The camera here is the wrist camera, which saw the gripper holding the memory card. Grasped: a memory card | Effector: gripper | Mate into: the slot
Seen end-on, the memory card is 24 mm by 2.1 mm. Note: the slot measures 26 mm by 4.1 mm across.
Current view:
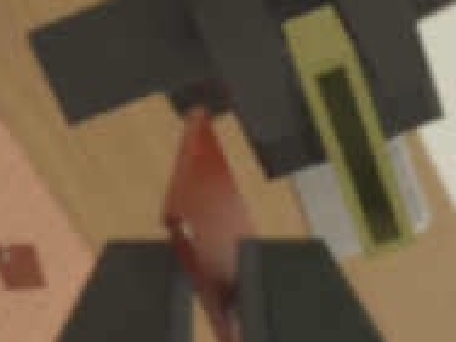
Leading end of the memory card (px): (230, 187)
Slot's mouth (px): (360, 160)
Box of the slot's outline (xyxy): [313, 64, 402, 247]
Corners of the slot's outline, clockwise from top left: (313, 76), (344, 64), (402, 237), (374, 247)
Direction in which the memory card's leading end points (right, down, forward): [0.08, -0.47, 0.88]

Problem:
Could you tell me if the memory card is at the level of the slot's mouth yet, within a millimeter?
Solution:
Yes
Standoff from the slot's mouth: 0.4 mm
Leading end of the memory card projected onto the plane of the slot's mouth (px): (230, 186)
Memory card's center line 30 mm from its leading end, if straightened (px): (238, 297)

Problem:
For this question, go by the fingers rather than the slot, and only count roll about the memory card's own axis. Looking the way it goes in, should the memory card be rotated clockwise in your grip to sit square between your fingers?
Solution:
Yes

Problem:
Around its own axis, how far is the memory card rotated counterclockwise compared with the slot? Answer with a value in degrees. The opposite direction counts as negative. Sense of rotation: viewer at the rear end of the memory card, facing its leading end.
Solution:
0.6

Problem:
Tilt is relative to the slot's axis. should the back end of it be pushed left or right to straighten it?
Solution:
right

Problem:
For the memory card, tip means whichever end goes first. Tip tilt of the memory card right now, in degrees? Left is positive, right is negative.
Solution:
-5.0°
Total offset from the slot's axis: 17.4 mm
